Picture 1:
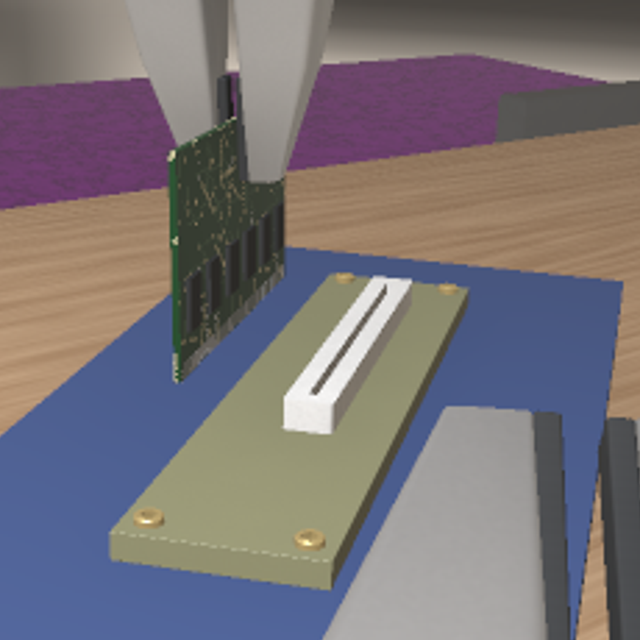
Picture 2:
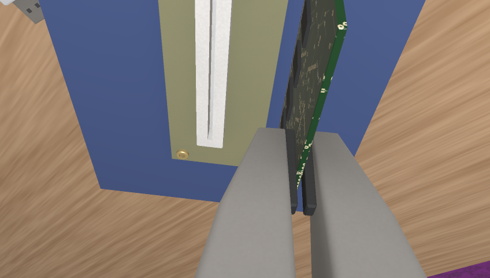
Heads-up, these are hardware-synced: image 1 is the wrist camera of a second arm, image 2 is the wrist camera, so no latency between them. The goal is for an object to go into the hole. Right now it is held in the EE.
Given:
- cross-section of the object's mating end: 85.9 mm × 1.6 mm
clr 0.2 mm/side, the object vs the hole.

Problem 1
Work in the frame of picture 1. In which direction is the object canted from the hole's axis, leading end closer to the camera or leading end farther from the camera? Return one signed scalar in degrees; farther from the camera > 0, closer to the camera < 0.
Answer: -1
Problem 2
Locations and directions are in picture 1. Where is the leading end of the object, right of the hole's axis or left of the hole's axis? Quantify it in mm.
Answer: Left, 29.3 mm
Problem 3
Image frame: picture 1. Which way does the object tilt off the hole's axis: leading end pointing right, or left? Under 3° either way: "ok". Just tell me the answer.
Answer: ok
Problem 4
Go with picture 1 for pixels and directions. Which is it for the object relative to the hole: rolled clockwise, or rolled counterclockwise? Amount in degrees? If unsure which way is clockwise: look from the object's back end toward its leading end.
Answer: Counterclockwise, 1°
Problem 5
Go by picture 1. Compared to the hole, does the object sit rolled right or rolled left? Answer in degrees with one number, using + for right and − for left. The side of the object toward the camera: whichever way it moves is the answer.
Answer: 1
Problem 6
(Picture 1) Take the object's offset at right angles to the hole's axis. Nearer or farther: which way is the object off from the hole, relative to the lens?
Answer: Nearer
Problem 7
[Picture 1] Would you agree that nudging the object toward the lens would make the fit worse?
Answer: Yes
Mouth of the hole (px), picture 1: (356, 332)
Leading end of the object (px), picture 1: (236, 323)
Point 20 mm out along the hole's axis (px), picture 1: (359, 253)
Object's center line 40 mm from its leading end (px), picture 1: (234, 157)
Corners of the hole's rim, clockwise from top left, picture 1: (385, 284), (392, 285), (319, 392), (310, 391)
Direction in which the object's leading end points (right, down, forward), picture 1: [-0.04, 0.92, 0.38]
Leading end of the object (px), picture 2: (296, 48)
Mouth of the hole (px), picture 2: (211, 59)
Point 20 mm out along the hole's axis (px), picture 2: (203, 100)
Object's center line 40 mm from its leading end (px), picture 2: (298, 146)
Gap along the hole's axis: 2.5 mm
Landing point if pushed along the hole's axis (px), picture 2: (296, 43)
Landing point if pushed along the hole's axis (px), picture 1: (236, 333)
